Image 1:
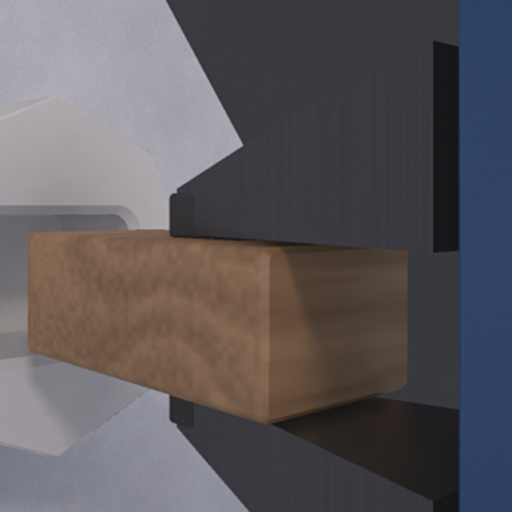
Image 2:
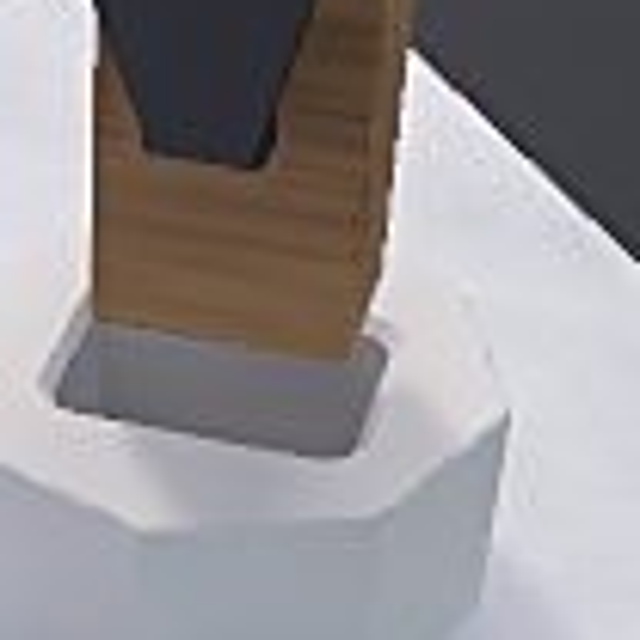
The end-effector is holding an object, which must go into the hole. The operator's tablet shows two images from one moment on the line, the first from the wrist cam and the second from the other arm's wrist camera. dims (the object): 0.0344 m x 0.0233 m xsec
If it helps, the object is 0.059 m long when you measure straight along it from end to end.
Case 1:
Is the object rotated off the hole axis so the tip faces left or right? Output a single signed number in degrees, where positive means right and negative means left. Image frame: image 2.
0
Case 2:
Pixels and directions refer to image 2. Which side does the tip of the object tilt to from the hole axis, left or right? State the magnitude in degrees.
0°
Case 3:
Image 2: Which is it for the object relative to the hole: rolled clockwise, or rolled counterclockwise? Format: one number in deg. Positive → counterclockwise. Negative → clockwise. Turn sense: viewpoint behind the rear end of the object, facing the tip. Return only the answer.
0
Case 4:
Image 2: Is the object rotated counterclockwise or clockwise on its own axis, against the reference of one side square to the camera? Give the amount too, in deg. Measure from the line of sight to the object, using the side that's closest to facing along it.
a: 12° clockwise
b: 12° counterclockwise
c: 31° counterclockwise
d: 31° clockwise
a
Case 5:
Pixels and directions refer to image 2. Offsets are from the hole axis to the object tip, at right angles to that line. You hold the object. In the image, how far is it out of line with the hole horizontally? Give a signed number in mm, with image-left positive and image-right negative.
-1.2 mm
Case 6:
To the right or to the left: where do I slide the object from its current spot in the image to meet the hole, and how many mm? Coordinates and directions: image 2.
To the left, 1.2 mm
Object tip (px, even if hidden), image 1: (96, 286)
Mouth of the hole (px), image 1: (62, 284)
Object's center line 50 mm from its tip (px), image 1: (295, 317)
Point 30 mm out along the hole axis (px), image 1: (154, 298)
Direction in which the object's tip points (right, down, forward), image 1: [-0.59, -0.01, 0.81]
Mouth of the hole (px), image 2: (223, 362)
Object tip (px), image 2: (237, 296)
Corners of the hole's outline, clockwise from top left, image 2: (108, 276), (397, 327), (350, 456), (43, 397)
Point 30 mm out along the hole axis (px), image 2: (237, 169)
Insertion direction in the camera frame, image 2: [0.01, 0.75, 0.66]
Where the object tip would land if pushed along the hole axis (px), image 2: (232, 362)
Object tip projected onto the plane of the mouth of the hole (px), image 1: (66, 282)
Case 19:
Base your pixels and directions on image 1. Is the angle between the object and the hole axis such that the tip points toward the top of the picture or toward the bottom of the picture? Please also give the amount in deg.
0°
